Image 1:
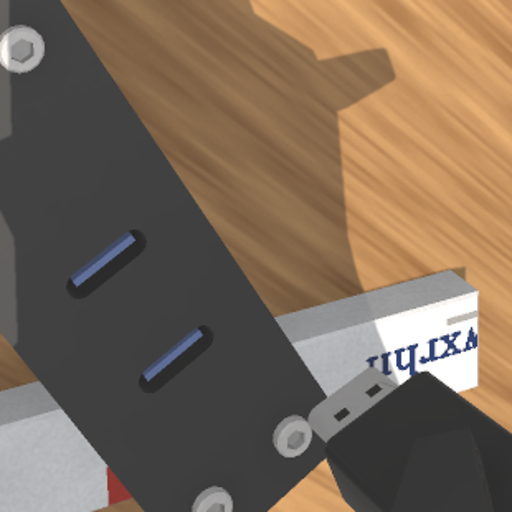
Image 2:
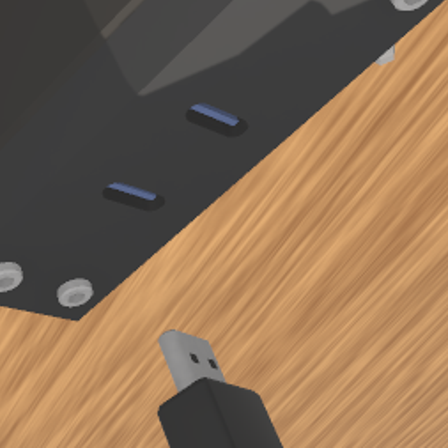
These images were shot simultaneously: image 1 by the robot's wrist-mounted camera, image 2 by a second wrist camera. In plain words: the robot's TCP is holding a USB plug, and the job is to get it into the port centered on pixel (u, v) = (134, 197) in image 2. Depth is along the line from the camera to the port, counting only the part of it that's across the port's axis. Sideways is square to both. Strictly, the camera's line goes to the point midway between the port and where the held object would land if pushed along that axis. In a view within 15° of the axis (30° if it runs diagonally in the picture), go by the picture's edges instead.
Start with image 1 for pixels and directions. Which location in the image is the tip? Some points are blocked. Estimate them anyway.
(343, 397)
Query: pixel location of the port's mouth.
(176, 359)
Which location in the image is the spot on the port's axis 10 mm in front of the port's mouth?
(216, 412)
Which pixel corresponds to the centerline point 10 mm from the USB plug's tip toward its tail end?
(403, 448)
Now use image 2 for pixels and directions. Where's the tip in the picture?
(183, 339)
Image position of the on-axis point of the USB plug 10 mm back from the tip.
(219, 427)
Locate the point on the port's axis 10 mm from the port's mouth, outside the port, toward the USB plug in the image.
(162, 277)
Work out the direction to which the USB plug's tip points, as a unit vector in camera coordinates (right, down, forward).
[-0.33, -0.68, 0.65]
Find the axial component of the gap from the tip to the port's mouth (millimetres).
11
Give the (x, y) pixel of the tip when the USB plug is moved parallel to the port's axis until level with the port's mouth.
(153, 255)
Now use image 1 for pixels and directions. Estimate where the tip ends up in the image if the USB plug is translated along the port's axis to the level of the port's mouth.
(292, 343)
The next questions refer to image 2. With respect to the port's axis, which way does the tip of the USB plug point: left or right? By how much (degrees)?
3° left
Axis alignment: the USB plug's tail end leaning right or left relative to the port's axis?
right
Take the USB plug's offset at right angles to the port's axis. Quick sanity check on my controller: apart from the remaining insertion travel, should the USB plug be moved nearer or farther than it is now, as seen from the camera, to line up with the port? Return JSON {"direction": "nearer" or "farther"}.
{"direction": "nearer"}
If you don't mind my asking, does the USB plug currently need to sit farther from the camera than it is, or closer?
closer
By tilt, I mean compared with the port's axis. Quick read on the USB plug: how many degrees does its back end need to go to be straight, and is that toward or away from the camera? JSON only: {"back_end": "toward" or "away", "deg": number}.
{"back_end": "toward", "deg": 2}
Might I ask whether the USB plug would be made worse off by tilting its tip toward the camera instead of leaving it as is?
Yes
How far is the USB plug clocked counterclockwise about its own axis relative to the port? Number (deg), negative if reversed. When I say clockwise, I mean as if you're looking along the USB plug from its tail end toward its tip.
-10
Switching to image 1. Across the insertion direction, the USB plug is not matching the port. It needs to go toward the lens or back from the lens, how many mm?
Toward the lens, 8 mm.
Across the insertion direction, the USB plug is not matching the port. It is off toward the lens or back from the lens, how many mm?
Back from the lens, 8 mm.
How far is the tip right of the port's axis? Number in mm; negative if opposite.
9
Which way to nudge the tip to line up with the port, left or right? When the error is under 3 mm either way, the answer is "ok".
left
